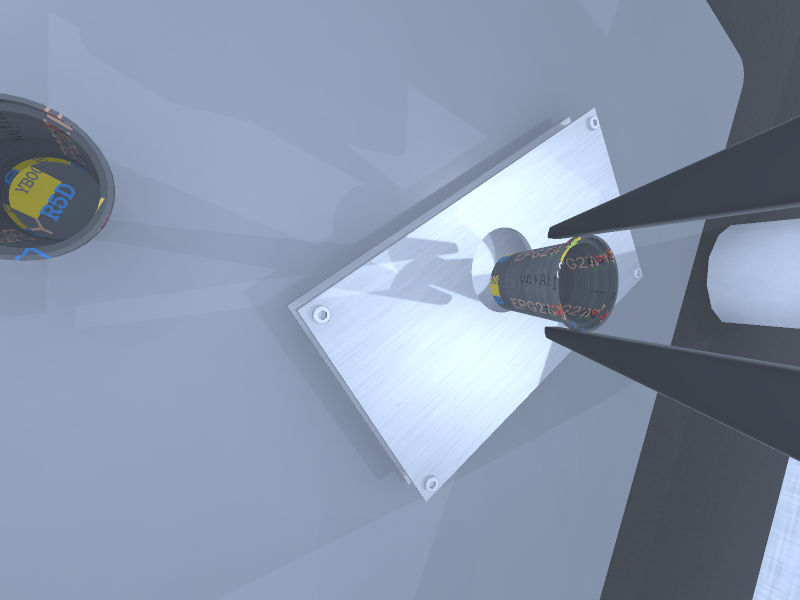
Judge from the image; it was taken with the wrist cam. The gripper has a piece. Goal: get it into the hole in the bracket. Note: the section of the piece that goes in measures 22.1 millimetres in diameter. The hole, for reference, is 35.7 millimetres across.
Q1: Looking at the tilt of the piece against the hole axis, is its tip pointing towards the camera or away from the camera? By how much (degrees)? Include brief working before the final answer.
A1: Tip at [511, 282]
30 mm back along its center line: [578, 283]
If it were straight, that would be at [578, 286]
The difference has a component of 0.3 px towards the camera
At about 1.96 px/mm, that's 0.3 / 1.96 = 0.2 mm
Its back end leans asin(0.2 / 30) = 0° that way
Answer: 0°

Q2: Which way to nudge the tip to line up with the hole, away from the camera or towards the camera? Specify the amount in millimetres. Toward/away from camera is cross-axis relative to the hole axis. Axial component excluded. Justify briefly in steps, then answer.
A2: Tip at [511, 282], hole at [504, 270]
Gap along the axis ≈ 8.4 mm
Pushed straight in, it lands at [496, 281]
Its miss has a component of 7.5 px towards the camera
Scale that way ≈ 1.79 px/mm
Offset = 7.5 / 1.79 = 4.2 mm
Answer: Away, 4.2 mm

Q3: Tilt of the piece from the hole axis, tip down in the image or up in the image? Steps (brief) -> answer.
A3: Tip at [511, 282]
30 mm back along its center line: [578, 283]
If it were straight, that would be at [578, 286]
The difference has a component of 3.7 px up in the image
At about 3.05 px/mm, that's 3.7 / 3.05 = 1.2 mm
Its back end leans asin(1.2 / 30) = 2° that way, so its tip points down in the image
Answer: Down

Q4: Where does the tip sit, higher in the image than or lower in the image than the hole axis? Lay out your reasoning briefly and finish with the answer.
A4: Tip at [511, 282], hole at [504, 270]
Gap along the axis ≈ 8.4 mm
Pushed straight in, it lands at [496, 281]
Its miss has a component of 11.2 px down in the image
Scale that way ≈ 2.4 px/mm
Offset = 11.2 / 2.4 = 4.7 mm
Answer: Lower
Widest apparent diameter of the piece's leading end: 56 px
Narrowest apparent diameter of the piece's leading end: 41 px
